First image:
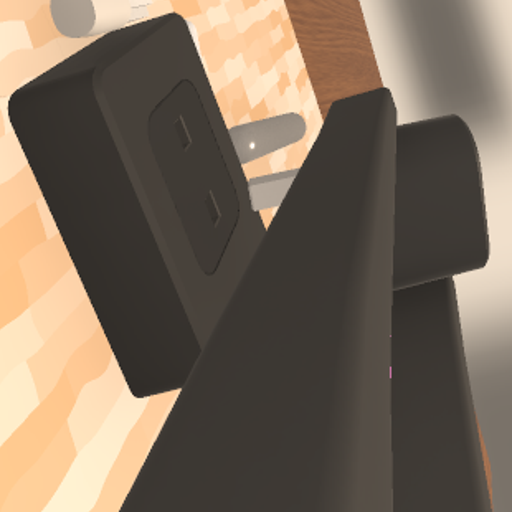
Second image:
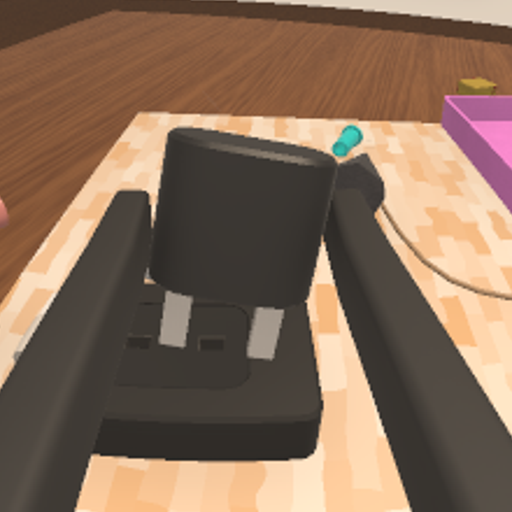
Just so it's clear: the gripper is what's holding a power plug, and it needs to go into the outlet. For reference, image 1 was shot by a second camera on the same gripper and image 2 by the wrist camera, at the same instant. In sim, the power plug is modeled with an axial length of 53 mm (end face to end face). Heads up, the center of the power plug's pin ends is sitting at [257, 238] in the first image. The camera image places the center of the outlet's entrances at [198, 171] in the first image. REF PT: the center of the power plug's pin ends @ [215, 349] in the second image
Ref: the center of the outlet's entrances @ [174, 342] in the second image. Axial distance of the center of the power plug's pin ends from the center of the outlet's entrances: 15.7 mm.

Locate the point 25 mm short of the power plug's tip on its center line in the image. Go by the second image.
[232, 260]

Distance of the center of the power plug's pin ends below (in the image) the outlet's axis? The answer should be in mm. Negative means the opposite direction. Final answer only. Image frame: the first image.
19.1

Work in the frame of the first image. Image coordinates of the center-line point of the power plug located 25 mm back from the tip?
[361, 214]

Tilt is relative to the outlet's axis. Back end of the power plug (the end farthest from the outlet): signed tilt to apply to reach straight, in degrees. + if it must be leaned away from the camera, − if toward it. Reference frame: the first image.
-19°

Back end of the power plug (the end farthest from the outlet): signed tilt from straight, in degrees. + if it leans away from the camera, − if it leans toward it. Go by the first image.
19°

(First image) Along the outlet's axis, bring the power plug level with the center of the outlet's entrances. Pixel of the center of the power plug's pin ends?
[195, 255]

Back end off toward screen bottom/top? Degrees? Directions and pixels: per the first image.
Toward screen bottom, 3°

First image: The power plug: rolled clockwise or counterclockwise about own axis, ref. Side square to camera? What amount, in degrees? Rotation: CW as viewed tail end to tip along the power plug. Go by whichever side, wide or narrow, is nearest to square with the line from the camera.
29° counterclockwise

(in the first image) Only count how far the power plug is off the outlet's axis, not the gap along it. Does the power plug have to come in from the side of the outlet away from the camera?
No

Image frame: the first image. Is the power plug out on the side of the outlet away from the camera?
No

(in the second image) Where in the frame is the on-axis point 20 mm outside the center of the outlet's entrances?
[169, 292]

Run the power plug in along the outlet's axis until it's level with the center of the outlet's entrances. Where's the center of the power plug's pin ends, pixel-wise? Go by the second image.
[218, 388]

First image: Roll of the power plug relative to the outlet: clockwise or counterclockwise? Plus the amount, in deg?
0°
